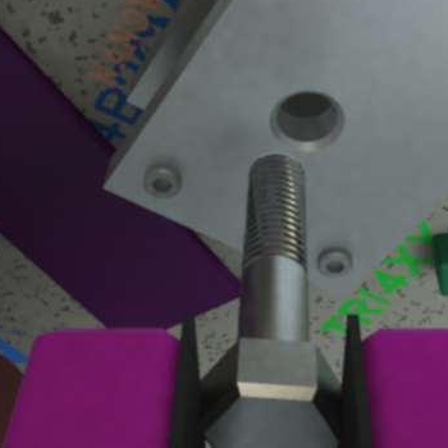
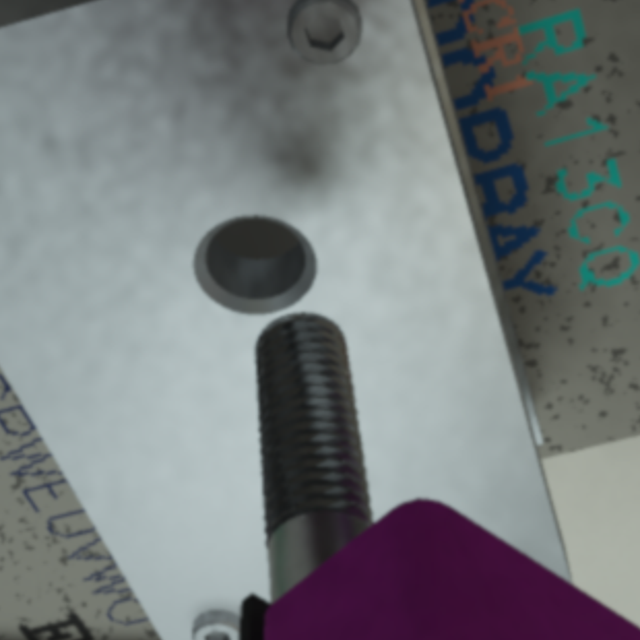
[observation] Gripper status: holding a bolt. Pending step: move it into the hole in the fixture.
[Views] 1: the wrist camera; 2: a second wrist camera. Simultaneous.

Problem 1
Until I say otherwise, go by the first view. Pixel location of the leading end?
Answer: (276, 174)
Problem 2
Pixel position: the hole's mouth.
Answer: (307, 121)
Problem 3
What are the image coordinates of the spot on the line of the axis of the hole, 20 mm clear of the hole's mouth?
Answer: (314, 244)
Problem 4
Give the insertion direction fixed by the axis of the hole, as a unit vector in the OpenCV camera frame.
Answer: [0.00, -0.56, 0.83]
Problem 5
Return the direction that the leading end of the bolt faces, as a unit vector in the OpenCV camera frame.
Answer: [0.02, -0.49, 0.87]
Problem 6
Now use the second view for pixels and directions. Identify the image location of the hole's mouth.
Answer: (255, 266)
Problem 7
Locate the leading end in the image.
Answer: (300, 345)
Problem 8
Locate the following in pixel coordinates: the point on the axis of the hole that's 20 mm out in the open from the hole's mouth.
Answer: (243, 469)
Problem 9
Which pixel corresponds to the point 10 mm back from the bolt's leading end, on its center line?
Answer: (312, 462)
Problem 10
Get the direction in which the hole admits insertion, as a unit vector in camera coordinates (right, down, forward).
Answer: [-0.02, -0.59, 0.81]
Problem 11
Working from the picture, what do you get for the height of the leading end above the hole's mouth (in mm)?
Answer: 11.1 mm
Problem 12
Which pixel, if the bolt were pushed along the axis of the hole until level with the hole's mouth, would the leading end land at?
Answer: (301, 243)
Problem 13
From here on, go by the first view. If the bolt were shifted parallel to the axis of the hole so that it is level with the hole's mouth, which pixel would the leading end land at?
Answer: (276, 113)
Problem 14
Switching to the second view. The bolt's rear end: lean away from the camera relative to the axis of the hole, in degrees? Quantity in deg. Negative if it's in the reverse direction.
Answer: +2
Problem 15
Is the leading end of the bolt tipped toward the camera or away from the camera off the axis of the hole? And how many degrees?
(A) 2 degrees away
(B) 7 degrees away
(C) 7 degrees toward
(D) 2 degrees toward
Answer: D
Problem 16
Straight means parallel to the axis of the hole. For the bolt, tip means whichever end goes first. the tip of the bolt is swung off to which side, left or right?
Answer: left
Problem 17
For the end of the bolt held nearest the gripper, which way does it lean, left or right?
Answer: right
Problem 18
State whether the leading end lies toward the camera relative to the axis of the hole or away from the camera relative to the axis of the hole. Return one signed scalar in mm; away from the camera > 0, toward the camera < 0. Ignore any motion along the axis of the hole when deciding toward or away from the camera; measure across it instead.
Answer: -2.1
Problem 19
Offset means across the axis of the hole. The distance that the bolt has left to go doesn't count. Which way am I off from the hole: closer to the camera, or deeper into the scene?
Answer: Closer to the camera.
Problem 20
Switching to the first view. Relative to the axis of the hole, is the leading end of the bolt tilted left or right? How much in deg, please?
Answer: right, 1 degree
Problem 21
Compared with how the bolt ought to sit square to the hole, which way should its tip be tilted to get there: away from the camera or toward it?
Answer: Toward it
